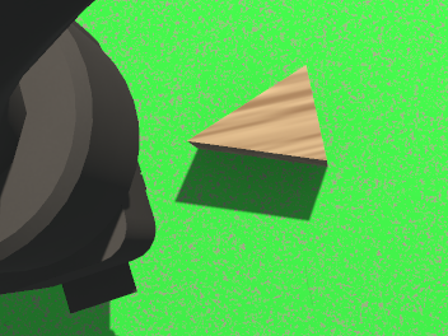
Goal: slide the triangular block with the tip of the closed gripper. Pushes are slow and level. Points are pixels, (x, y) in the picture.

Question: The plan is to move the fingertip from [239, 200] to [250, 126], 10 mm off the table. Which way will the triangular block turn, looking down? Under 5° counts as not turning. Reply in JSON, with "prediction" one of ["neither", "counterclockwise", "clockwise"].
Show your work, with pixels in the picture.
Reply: In the picture, it goes mostly up.
The center of mass is at [275, 126].
The push's line passes left of the center of mass.
Pushing up, left of the center of mass, turns it clockwise.
Answer: {"prediction": "clockwise"}
